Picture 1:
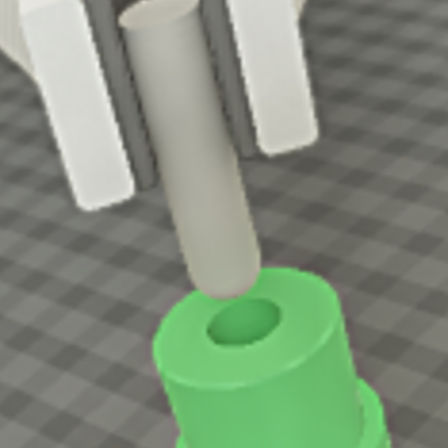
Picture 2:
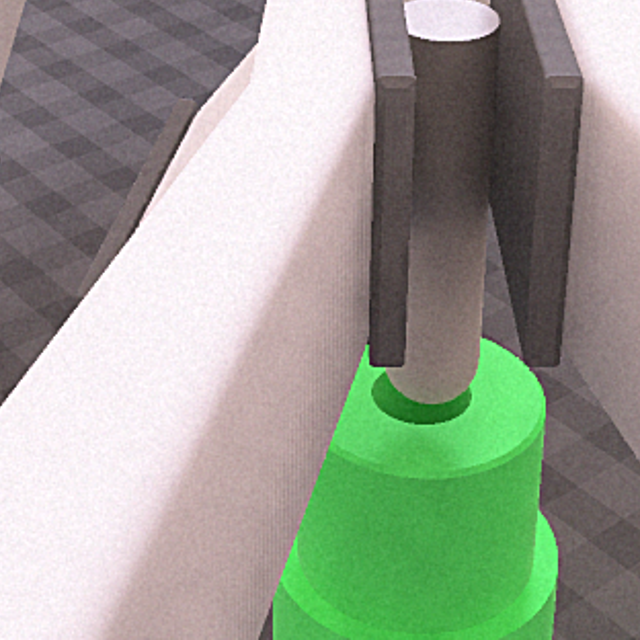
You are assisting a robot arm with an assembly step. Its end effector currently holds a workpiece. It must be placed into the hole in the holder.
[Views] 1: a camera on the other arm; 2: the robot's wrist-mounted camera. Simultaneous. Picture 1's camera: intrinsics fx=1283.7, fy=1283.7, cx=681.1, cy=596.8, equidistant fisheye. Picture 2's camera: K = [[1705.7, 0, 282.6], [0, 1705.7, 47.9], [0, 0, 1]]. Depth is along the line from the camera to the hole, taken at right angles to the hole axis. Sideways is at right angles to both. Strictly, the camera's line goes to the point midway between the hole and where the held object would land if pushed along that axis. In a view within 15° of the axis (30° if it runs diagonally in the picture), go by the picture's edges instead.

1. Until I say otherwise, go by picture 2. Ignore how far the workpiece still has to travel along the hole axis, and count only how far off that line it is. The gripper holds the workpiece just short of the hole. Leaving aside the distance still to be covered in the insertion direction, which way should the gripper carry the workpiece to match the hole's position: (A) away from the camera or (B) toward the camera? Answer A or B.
A
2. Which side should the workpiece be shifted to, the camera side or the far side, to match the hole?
The far side, 2.7 mm.
